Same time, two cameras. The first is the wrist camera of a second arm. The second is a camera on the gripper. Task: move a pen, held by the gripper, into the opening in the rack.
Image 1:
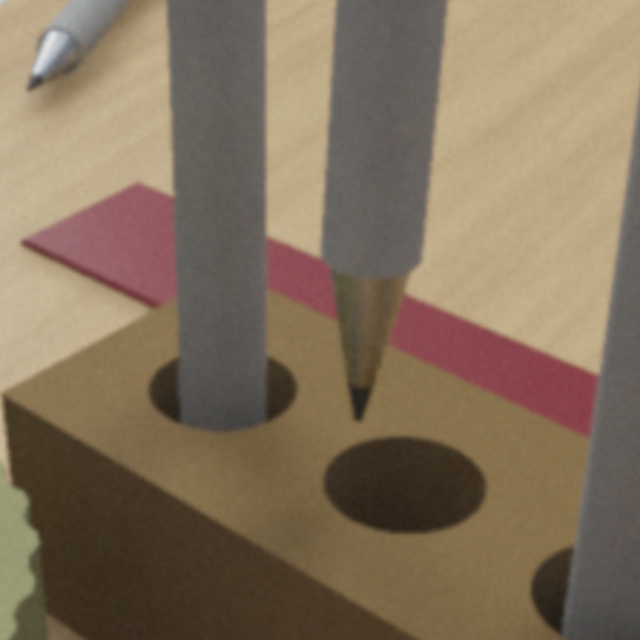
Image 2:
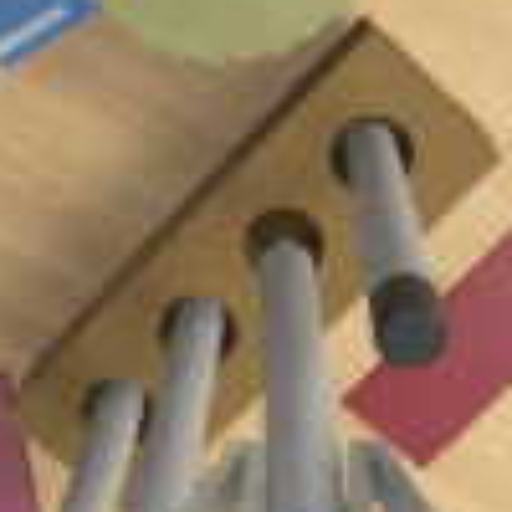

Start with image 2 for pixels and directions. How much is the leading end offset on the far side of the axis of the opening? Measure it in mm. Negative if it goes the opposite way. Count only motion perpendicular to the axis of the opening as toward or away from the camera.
-4.5

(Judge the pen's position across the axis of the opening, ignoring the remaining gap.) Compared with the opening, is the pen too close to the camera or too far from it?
Too close

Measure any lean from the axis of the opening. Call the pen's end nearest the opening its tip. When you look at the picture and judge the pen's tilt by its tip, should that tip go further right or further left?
The tip should go further right.

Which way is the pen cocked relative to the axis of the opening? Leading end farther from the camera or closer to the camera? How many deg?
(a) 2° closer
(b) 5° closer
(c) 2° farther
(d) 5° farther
a

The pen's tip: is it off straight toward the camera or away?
Toward, by 2°.
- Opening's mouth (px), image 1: (404, 483)
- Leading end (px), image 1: (358, 418)
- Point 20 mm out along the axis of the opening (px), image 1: (416, 295)
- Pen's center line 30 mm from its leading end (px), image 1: (383, 101)
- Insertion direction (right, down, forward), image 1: [0.04, 0.80, 0.59]
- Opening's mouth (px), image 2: (282, 246)
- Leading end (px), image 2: (282, 234)
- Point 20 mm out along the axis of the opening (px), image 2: (280, 282)
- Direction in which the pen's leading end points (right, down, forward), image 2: [-0.05, -0.35, 0.94]
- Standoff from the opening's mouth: 7.2 mm
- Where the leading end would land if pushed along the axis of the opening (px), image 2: (283, 222)
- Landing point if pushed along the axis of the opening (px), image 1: (355, 482)
